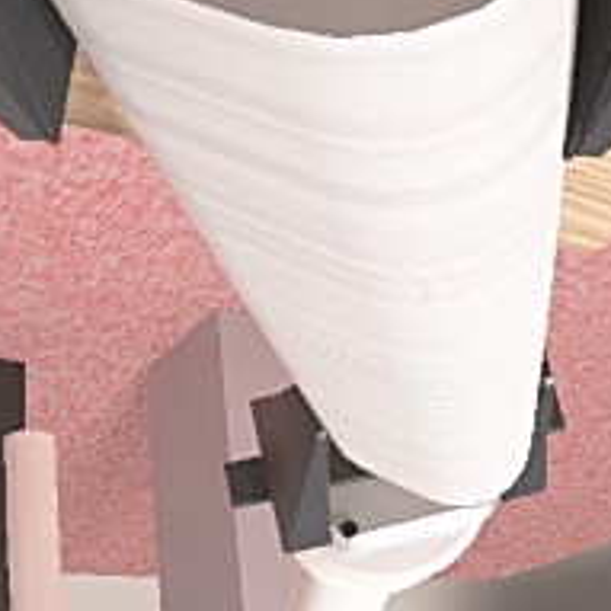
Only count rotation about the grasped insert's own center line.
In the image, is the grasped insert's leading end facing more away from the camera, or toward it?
away
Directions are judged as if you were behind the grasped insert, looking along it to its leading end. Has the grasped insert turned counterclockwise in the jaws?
no
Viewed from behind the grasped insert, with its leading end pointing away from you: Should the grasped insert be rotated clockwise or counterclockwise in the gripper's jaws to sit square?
counterclockwise
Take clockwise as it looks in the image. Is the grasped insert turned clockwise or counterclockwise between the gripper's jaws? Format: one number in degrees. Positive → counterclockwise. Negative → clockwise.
-25
